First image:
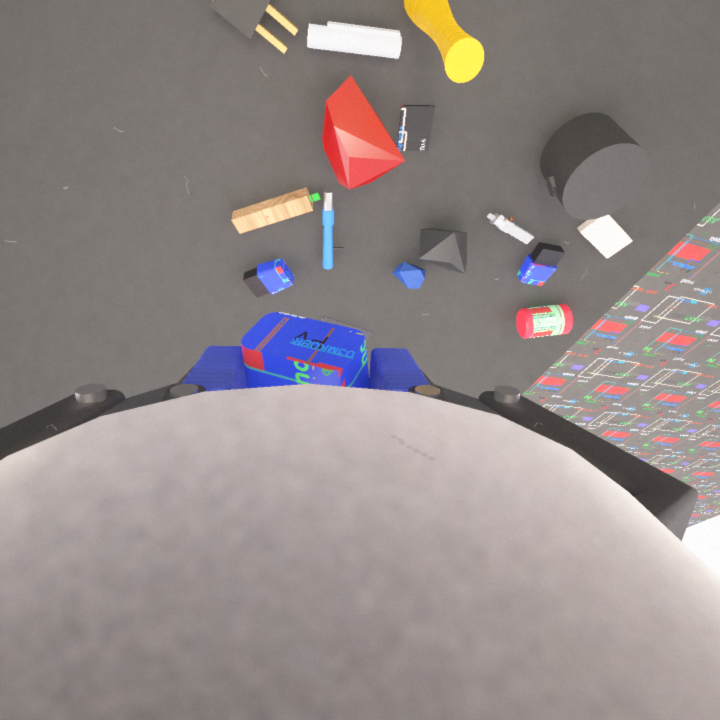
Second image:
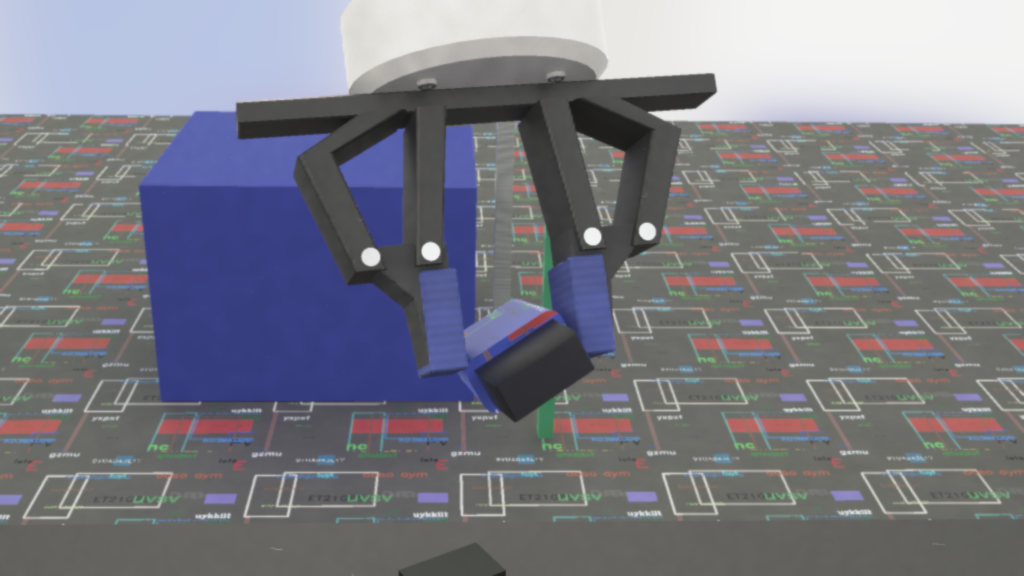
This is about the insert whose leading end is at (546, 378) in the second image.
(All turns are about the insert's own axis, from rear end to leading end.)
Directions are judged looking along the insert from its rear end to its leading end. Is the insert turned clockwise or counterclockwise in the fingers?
Clockwise
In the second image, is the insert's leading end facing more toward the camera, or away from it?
Toward
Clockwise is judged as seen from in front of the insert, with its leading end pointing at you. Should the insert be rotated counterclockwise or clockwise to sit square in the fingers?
Clockwise
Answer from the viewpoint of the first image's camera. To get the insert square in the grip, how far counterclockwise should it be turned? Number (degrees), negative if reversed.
26.2
